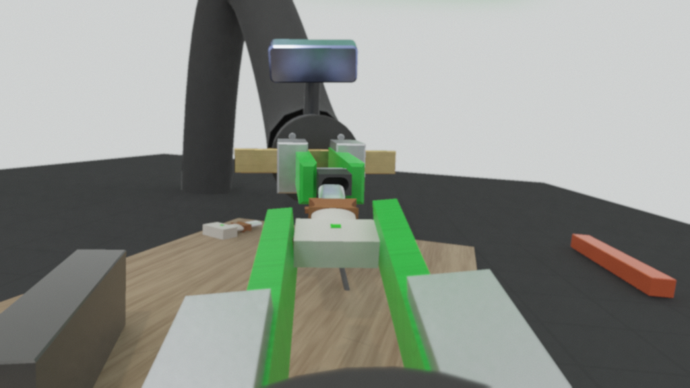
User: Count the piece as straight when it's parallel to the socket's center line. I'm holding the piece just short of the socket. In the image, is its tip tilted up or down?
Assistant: Up
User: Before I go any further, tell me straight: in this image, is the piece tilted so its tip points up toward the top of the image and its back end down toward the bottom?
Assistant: Yes
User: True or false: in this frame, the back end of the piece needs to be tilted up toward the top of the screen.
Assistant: True
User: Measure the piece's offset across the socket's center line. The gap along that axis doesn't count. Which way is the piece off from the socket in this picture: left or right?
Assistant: left
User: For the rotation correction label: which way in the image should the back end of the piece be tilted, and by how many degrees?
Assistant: Right, 4°
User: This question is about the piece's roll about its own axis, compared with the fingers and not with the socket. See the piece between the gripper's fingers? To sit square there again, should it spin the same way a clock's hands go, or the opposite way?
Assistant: It should spin the opposite way to a clock's hands, by 6°.
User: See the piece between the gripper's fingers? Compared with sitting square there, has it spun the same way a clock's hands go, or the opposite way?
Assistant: It has spun the same way as a clock's hands, by 6°.
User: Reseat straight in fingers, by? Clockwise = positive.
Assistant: -6°
